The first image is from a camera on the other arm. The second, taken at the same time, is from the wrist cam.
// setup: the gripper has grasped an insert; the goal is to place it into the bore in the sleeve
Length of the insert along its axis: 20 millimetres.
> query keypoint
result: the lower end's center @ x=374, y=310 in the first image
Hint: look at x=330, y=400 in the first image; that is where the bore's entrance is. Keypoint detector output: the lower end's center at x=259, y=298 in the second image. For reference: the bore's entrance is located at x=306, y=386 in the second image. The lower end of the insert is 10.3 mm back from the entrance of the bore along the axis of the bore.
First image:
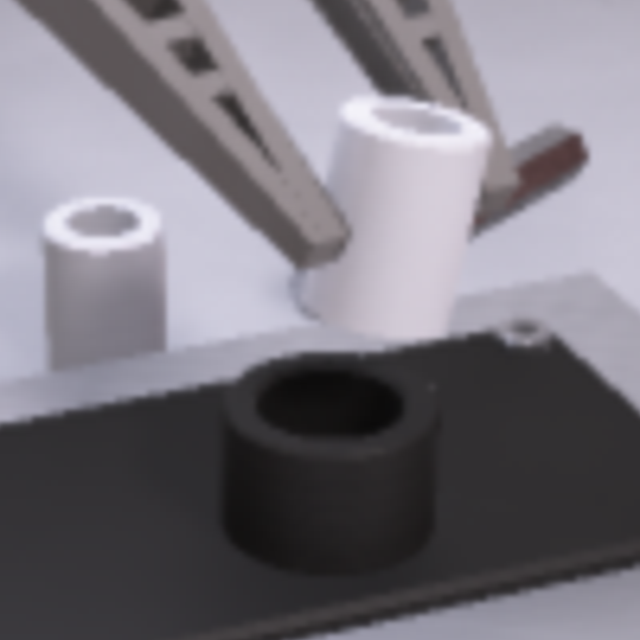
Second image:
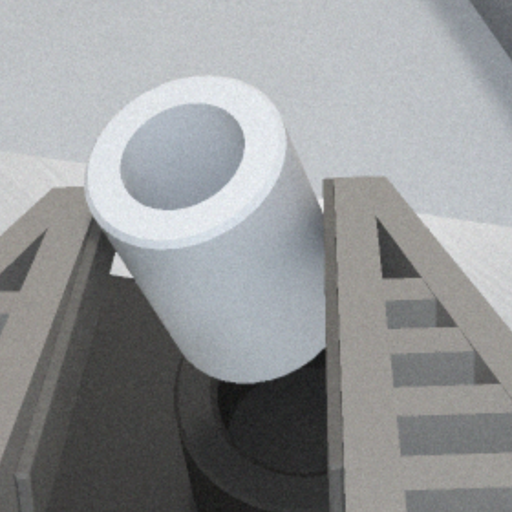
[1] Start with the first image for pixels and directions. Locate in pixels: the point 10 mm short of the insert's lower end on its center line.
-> x=395, y=216
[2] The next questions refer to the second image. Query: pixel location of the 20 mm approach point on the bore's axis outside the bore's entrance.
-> x=296, y=256
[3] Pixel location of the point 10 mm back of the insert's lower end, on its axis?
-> x=222, y=230
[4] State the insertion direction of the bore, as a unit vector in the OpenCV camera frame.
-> [0.03, 0.63, 0.78]
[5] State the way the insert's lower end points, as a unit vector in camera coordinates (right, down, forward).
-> [0.24, 0.61, 0.76]
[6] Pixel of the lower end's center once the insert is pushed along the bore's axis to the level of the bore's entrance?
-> x=266, y=361
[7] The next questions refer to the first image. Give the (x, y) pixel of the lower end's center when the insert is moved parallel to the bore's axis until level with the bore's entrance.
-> x=371, y=401
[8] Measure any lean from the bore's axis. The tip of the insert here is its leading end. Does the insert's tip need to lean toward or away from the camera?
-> It needs to lean away from the camera.
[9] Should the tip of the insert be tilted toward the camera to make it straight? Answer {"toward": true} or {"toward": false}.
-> {"toward": false}
